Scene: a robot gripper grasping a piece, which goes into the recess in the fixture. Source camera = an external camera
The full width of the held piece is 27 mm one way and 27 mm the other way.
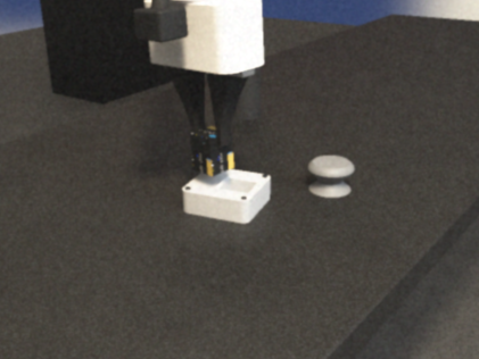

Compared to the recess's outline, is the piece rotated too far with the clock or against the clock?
with
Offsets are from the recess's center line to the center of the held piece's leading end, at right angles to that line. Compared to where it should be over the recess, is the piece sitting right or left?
left
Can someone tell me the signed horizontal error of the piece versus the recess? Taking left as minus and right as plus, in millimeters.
-22.8 mm
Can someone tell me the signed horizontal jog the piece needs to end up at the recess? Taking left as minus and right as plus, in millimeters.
+22.8 mm
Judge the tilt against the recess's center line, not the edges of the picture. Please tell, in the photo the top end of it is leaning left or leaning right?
left
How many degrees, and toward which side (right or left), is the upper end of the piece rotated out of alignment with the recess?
2.7° to the left
